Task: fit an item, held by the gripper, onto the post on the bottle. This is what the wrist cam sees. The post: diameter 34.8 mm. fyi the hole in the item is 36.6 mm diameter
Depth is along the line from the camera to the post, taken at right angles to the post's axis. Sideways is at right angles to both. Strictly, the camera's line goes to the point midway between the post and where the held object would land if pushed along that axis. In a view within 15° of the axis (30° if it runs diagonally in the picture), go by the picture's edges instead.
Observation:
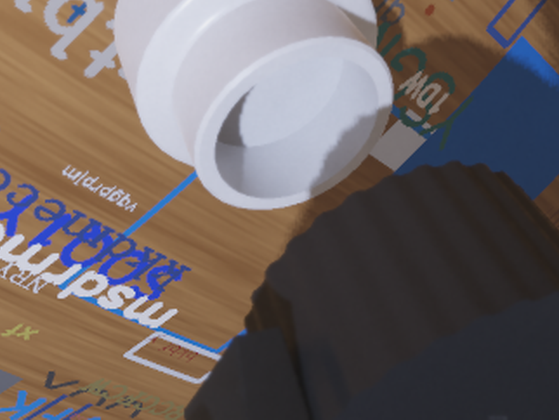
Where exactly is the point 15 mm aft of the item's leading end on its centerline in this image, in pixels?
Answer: (436, 368)

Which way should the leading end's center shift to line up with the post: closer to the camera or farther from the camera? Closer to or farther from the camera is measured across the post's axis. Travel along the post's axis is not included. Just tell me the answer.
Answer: closer

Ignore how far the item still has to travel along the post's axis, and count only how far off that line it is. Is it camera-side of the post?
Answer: No.

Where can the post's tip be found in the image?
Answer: (299, 131)

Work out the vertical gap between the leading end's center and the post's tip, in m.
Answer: 0.0357

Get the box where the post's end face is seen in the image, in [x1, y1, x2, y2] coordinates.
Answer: [200, 43, 391, 209]

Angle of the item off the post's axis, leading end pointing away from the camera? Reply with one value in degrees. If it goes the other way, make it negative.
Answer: +8

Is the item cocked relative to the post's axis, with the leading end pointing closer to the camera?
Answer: no

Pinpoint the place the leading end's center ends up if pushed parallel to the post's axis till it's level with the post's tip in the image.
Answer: (303, 134)

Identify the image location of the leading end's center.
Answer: (395, 291)
